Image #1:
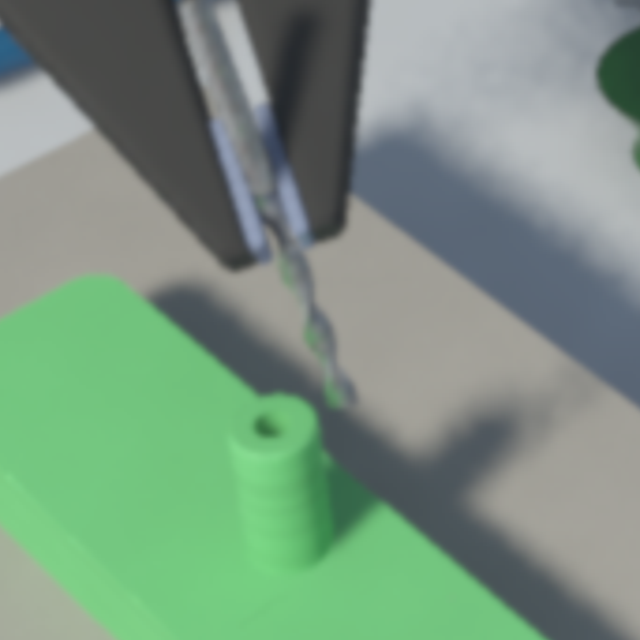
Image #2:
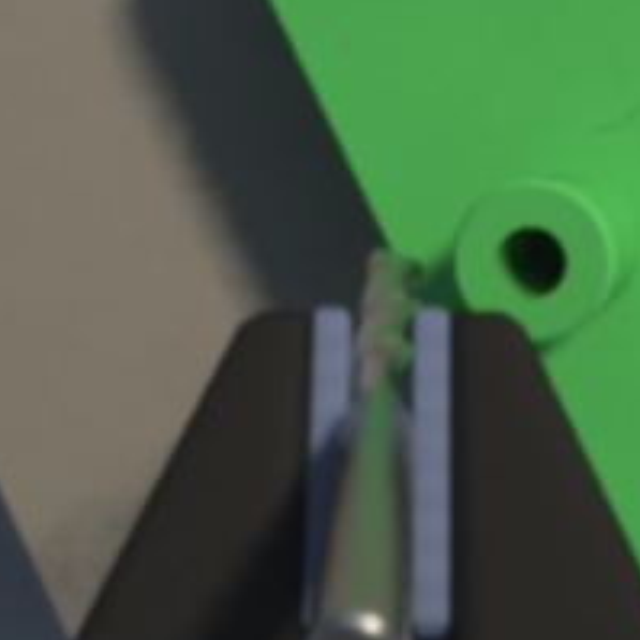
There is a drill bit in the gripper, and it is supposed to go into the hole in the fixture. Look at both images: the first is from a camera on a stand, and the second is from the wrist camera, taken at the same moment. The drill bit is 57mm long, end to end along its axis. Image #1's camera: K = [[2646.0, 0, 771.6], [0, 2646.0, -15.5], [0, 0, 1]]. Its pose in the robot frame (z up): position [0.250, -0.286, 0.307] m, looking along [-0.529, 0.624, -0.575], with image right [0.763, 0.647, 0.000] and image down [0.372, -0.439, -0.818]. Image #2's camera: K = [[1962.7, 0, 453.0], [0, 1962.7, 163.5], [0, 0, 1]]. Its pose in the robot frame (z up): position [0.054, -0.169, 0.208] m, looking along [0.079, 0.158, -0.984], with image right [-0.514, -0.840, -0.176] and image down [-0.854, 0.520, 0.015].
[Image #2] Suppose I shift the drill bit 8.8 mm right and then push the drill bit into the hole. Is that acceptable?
Not yet. Swing the drill bit's back end 10 degrees left and 11 degrees up in the image, pivoting on its leading end. Then make that move, and slide it straight in.
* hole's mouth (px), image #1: (272, 424)
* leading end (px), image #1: (344, 403)
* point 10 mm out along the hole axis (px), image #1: (263, 363)
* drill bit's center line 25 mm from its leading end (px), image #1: (281, 233)
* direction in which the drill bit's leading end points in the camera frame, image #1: [0.22, 0.86, 0.45]
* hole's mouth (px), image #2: (531, 262)
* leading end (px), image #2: (396, 264)
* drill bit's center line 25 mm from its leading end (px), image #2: (382, 385)
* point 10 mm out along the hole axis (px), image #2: (508, 273)
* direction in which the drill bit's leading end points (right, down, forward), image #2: [0.00, -0.21, 0.98]
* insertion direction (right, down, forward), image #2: [0.18, -0.02, 0.98]
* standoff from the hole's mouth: 0.6 mm
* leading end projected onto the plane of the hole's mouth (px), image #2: (397, 263)
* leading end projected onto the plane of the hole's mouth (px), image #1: (345, 407)
